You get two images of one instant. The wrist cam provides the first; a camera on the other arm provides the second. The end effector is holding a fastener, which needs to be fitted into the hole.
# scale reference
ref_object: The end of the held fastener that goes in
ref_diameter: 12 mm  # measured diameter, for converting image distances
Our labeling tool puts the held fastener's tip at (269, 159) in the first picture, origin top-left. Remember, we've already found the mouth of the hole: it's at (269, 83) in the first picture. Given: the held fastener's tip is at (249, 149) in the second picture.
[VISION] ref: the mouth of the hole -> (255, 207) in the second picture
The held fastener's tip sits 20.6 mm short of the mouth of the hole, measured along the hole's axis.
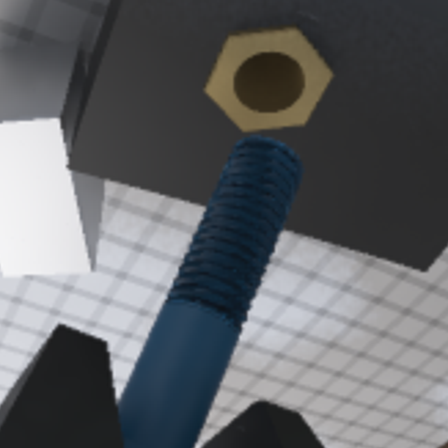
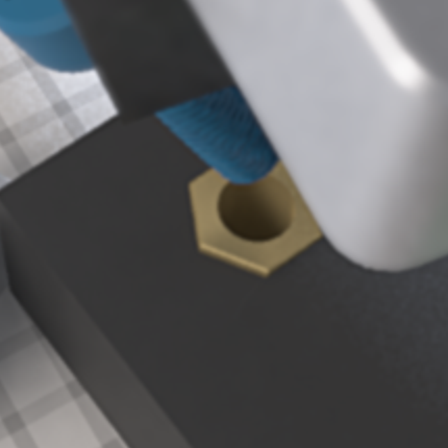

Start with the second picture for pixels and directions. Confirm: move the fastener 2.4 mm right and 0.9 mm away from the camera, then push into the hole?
Not yet. Tilt the fastener's back end 27 degrees right and 7 degrees away from the camera, pivoting on its tip. Then make that move, and push it straight in.
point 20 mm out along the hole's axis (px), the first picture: (281, 148)
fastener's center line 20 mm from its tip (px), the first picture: (224, 265)
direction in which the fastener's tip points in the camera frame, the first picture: [0.38, -0.84, 0.39]
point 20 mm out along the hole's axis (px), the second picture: (265, 149)
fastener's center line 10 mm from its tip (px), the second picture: (222, 122)
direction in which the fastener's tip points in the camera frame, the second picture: [0.49, 0.43, 0.76]
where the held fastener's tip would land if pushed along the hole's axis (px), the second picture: (240, 209)
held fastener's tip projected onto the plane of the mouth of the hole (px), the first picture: (258, 91)

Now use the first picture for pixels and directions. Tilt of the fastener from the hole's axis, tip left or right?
right

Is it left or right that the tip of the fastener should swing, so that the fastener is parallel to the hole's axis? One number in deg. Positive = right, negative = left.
-25
